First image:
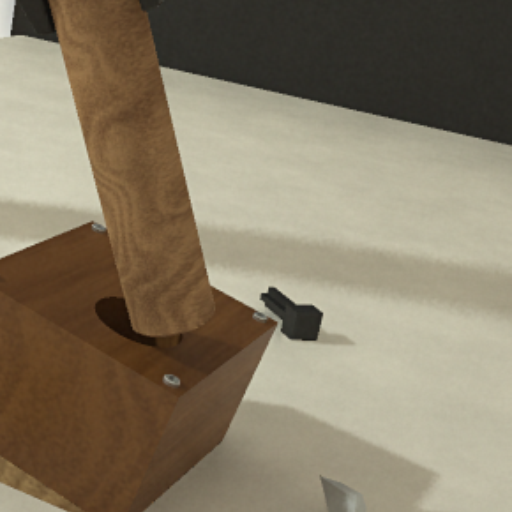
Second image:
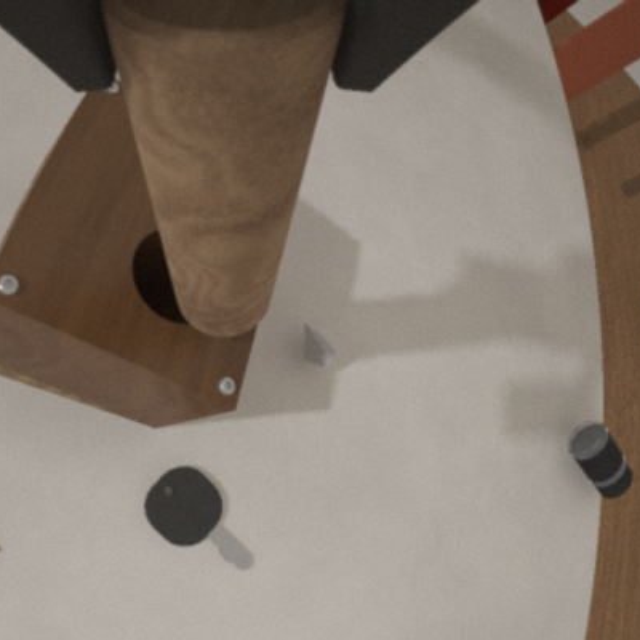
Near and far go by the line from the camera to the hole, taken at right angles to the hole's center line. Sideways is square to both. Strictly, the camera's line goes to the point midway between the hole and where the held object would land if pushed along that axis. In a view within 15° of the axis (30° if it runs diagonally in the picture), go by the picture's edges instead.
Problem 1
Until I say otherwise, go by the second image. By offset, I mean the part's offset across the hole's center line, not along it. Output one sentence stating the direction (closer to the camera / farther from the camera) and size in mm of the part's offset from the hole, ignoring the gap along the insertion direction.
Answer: The part is 4 mm farther from the camera.
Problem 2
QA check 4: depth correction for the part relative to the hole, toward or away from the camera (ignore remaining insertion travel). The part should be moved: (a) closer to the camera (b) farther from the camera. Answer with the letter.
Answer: a
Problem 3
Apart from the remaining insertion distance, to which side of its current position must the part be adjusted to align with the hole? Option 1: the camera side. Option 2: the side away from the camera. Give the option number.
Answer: 1
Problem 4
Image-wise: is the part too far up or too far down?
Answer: Too far down
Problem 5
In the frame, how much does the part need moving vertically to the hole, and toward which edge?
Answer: 11 mm, toward the top edge
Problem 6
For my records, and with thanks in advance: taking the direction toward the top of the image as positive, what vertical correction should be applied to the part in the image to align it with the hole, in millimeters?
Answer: +11 mm
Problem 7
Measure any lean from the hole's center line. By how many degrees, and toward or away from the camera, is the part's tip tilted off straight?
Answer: 29 degrees, away from the camera.
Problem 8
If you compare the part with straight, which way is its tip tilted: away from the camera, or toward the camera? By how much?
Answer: Away from the camera, 29 degrees
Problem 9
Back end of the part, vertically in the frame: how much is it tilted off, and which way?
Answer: 18°, up
